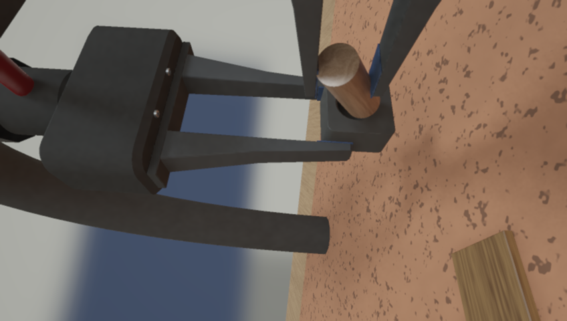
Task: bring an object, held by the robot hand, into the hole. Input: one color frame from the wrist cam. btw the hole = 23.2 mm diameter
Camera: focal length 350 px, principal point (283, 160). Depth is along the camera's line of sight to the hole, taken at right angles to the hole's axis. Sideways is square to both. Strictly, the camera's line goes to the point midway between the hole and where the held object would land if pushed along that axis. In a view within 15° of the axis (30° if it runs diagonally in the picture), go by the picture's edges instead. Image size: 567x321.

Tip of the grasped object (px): (362, 101)
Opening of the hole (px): (355, 103)
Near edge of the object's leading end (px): (358, 117)
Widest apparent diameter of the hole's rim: 36 px
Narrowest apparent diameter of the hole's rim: 29 px
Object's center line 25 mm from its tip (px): (353, 87)
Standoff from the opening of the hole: 1.13 cm
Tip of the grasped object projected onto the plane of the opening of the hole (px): (357, 112)
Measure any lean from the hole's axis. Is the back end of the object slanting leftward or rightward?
It slants leftward.
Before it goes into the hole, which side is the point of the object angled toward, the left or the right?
It's angled toward the right.
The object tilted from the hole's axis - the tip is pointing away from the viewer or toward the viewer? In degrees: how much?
28° away
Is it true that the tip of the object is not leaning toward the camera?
Yes
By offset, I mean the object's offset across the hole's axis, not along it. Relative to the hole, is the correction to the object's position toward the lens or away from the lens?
Away from the lens
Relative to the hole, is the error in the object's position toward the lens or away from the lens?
Toward the lens
